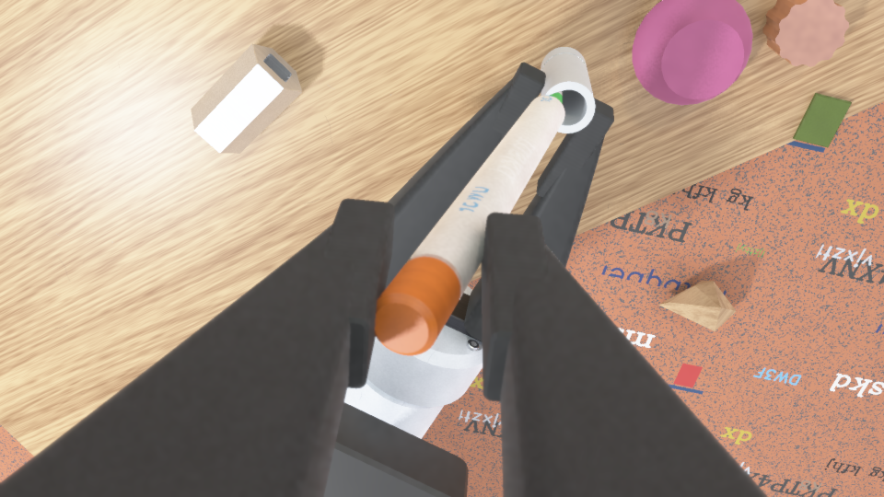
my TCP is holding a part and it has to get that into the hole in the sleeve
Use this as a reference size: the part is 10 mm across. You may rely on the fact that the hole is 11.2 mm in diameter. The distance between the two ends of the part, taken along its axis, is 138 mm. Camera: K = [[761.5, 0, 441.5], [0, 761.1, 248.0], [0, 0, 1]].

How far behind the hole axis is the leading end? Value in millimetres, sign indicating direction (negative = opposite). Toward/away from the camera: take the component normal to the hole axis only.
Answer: -6
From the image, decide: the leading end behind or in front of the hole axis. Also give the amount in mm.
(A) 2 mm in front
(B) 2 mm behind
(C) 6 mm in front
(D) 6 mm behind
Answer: C
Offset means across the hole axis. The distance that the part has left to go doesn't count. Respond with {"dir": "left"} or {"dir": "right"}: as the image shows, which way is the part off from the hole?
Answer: {"dir": "left"}
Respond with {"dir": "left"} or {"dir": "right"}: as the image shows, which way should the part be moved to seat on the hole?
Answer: {"dir": "right"}
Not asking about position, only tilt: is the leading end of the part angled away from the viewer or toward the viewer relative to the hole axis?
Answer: Away
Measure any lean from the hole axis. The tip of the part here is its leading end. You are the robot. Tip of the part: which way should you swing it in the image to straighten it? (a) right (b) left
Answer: b
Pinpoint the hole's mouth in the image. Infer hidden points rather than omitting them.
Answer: (568, 107)
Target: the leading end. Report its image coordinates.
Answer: (560, 92)
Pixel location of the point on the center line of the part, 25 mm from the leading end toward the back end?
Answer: (545, 114)
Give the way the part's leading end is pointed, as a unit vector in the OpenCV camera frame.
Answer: [0.29, -0.41, 0.86]
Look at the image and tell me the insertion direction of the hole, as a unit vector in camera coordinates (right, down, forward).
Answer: [0.11, -0.46, 0.88]
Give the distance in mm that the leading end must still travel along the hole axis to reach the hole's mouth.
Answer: 5 mm
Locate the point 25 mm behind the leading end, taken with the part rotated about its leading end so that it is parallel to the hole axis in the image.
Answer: (562, 118)
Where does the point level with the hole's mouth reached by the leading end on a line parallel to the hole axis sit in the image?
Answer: (560, 88)
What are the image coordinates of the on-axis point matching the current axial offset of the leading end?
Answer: (568, 112)
